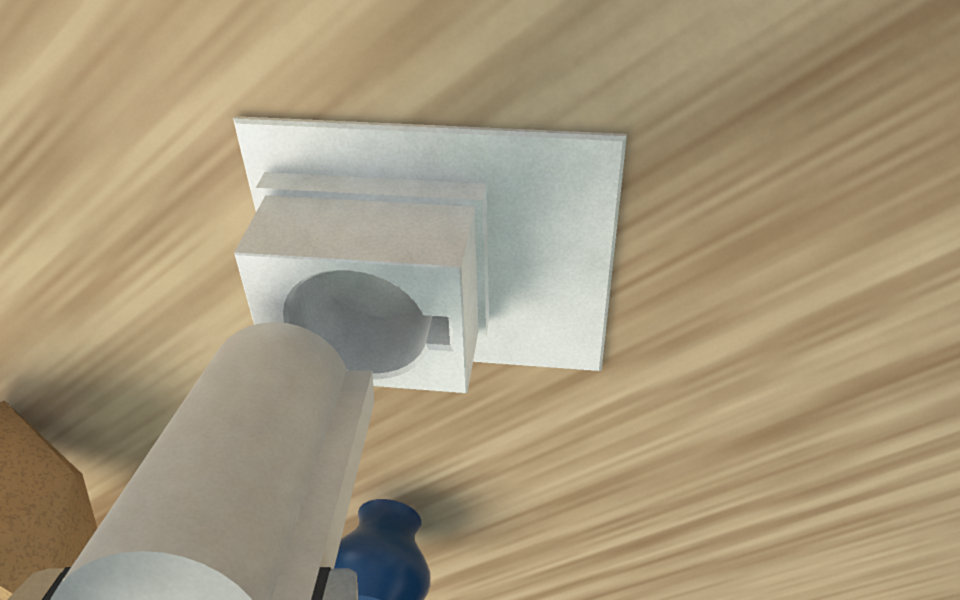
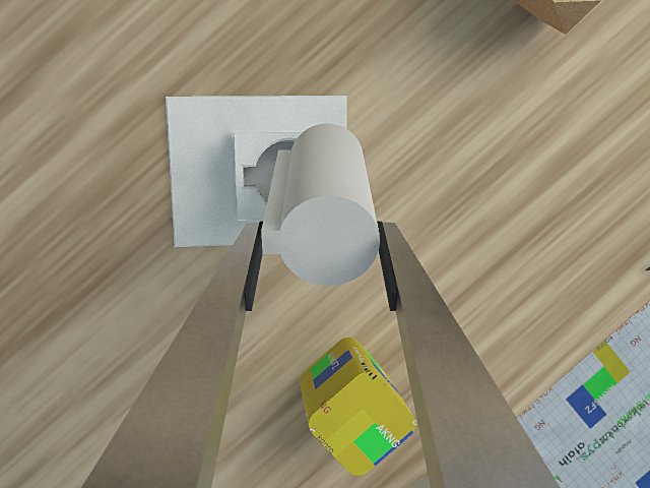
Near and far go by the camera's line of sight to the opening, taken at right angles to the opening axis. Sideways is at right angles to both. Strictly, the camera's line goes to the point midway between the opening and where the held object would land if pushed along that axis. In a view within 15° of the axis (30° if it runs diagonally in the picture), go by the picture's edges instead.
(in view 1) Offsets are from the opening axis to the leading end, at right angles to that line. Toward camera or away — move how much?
12.7 mm toward the camera.
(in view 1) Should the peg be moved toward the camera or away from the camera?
toward the camera
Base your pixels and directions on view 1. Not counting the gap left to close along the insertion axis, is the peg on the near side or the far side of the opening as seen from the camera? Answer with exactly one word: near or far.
far
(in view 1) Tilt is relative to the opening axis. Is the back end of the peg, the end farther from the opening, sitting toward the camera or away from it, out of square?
Toward the camera
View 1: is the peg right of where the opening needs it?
no
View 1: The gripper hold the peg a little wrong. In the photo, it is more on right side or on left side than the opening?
Left side
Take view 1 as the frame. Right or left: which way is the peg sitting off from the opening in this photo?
left
